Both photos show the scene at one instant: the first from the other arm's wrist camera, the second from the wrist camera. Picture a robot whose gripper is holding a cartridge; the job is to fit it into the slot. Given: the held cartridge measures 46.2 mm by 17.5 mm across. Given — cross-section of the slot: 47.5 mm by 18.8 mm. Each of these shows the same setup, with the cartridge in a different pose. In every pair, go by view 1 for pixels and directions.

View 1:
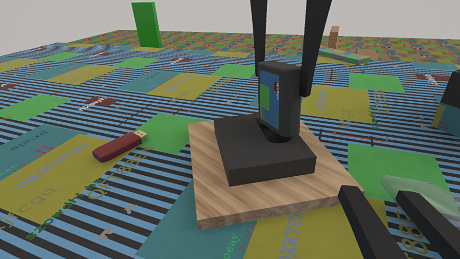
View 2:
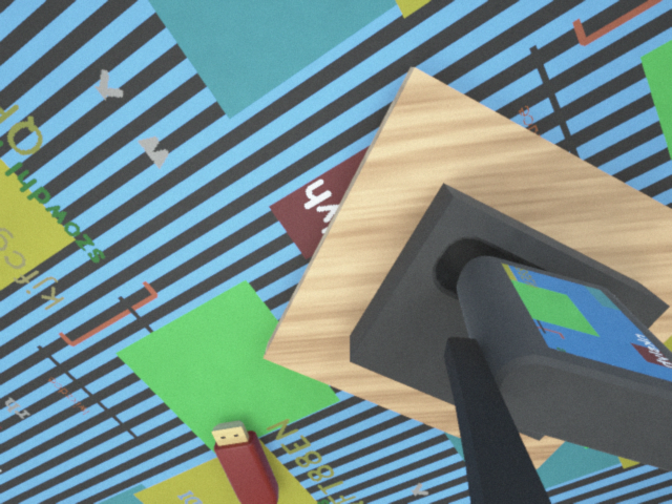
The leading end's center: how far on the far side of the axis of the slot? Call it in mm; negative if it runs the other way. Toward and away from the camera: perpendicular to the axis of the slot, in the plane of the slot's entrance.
-4
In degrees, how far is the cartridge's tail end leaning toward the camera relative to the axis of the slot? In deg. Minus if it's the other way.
-6
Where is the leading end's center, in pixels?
(277, 127)
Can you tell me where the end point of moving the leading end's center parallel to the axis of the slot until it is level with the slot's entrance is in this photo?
(277, 130)

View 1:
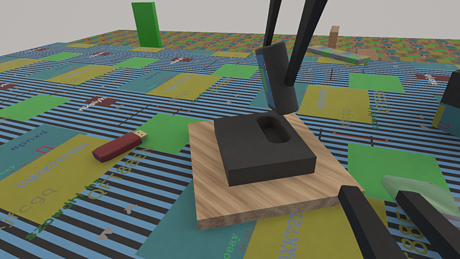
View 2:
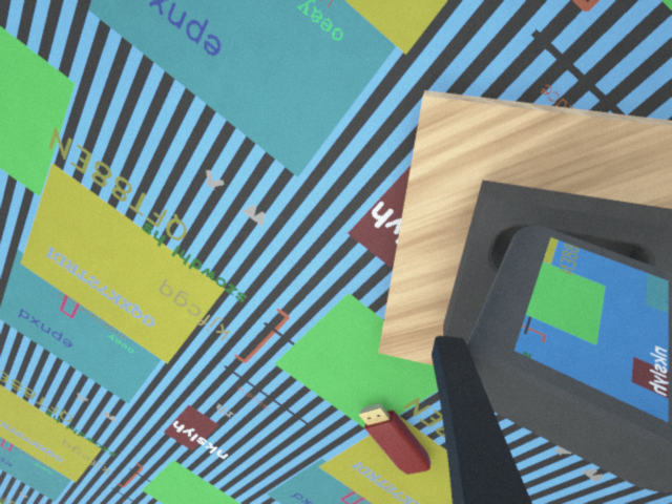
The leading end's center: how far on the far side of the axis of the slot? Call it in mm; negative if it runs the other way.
3
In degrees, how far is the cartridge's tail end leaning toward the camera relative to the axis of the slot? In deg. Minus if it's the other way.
-12
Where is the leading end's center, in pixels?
(282, 108)
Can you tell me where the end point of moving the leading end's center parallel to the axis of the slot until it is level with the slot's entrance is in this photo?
(281, 126)

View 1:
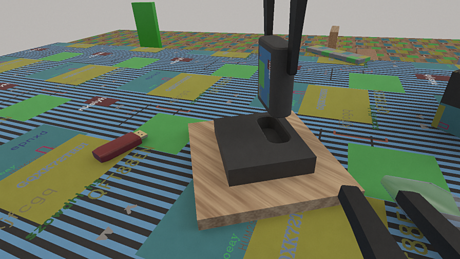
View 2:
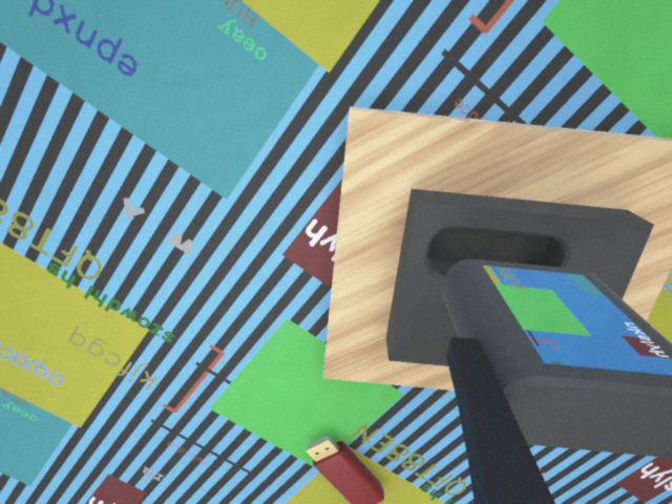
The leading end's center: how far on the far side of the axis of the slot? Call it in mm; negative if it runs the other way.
0
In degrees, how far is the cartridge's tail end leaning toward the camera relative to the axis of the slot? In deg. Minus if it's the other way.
0
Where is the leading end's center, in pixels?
(273, 105)
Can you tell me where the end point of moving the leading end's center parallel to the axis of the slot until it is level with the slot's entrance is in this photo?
(272, 127)

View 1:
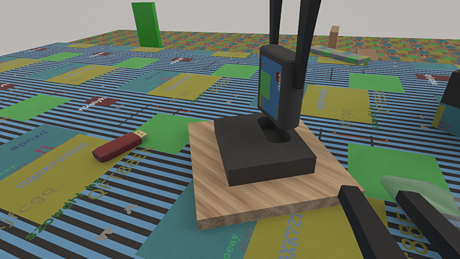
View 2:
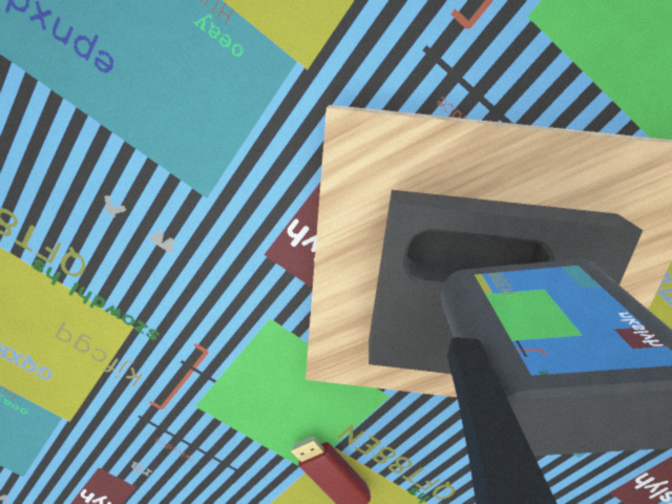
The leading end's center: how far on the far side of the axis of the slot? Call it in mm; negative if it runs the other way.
-8
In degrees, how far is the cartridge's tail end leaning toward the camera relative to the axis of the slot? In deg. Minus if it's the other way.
1
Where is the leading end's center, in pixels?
(276, 116)
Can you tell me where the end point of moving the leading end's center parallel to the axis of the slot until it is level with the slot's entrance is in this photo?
(275, 132)

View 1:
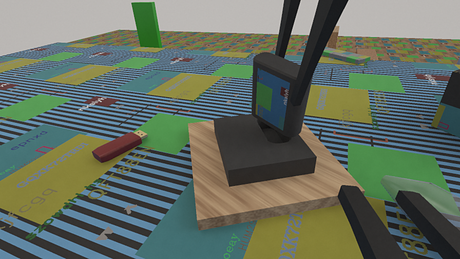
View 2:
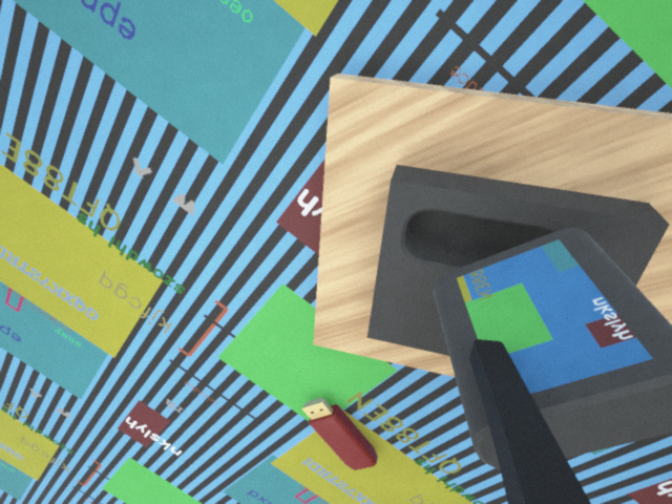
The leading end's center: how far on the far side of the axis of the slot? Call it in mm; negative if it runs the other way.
-8
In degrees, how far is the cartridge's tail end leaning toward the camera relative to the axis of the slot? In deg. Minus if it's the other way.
12
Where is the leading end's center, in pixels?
(275, 121)
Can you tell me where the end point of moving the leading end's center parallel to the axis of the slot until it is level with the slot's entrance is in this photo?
(274, 132)
